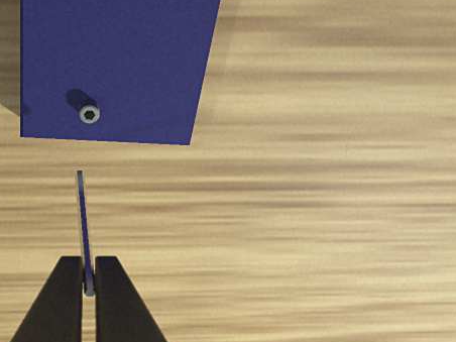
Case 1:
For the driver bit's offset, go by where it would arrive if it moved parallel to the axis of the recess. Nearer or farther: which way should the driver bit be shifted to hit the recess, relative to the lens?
Nearer

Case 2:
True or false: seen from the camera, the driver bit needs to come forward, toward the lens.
True

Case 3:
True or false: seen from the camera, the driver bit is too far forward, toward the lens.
False

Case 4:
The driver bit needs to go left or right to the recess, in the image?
Right

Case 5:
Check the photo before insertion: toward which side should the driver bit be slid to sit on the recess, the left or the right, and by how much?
The right, 3.9 mm

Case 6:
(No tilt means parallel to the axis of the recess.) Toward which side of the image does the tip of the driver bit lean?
Left
